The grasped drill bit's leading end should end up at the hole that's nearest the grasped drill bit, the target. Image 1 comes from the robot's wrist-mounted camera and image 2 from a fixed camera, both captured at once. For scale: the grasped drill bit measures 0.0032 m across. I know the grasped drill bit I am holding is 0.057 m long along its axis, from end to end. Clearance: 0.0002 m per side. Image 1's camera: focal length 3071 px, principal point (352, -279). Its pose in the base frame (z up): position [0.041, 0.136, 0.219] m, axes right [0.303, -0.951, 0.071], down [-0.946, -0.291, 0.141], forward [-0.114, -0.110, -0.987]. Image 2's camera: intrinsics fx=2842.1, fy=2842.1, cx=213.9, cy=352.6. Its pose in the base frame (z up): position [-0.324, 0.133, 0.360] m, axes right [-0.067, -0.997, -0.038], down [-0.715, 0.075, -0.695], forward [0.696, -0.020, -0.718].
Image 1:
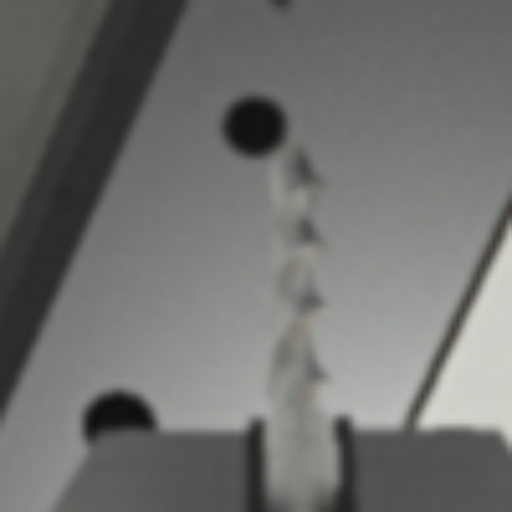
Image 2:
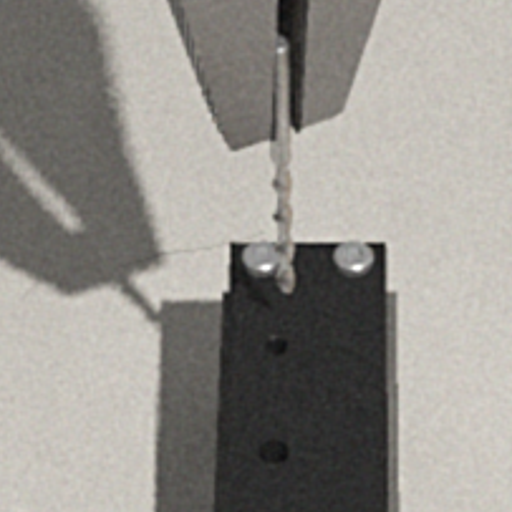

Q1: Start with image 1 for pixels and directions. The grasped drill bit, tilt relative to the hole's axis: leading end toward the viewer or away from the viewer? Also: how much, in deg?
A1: Toward, 3°
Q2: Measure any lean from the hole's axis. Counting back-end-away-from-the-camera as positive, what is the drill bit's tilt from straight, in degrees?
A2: 3 degrees
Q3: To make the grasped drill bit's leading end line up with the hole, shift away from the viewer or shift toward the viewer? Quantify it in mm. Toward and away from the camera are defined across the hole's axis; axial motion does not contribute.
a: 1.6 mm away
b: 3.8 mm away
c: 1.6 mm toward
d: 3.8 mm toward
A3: a
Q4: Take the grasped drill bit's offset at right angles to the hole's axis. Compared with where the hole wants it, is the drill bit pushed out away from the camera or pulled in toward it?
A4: Pulled in
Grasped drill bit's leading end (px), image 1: (297, 164)
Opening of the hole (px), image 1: (254, 126)
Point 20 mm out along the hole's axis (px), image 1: (258, 247)
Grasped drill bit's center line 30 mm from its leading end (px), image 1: (299, 412)
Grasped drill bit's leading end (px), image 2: (284, 287)
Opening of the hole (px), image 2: (276, 345)
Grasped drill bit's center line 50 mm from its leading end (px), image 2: (278, 76)
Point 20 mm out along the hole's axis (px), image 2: (273, 262)
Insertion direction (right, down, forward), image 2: [0.04, 0.64, 0.77]
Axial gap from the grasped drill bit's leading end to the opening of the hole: 11.4 mm
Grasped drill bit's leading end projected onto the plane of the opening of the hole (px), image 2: (286, 333)
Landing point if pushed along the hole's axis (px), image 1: (293, 100)
